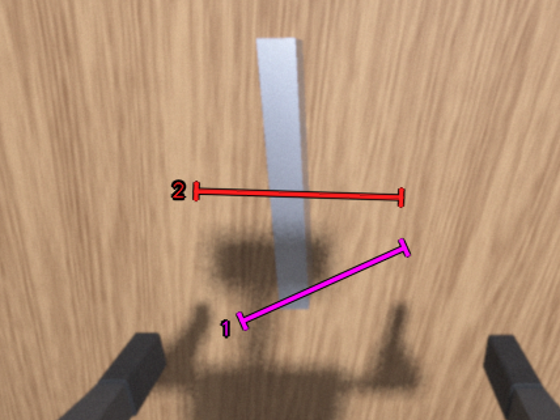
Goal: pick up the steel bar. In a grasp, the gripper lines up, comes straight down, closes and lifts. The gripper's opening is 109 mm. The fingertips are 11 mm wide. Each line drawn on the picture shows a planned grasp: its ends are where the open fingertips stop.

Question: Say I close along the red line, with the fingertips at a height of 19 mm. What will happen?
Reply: It's held firmly, and lifts cleanly.
